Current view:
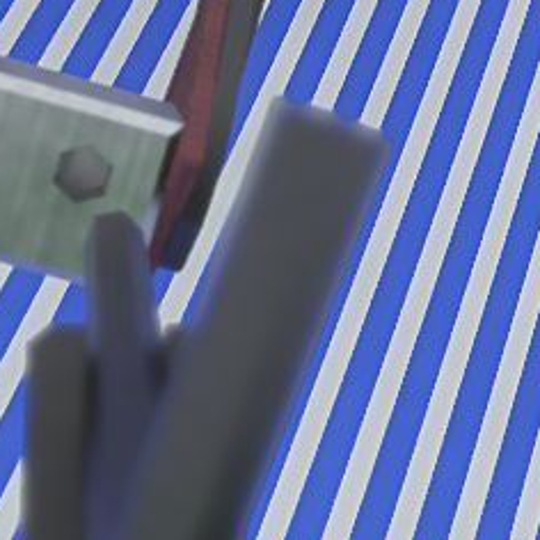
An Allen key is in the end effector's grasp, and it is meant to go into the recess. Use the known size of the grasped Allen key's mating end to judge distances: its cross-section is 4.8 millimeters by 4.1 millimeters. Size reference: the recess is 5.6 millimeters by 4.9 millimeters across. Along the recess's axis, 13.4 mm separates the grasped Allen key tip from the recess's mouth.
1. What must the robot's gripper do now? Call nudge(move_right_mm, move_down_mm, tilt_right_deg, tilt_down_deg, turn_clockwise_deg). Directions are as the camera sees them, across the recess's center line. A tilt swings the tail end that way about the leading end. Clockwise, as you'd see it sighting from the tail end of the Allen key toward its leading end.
nudge(-2.6, -2.6, -1, -2, -3)
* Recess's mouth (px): (82, 174)
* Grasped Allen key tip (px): (114, 236)
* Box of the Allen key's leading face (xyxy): [85, 209, 142, 263]
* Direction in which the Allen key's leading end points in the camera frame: [0.00, -0.17, 0.99]
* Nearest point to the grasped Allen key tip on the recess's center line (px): (81, 203)
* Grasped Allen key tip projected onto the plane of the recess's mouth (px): (111, 203)
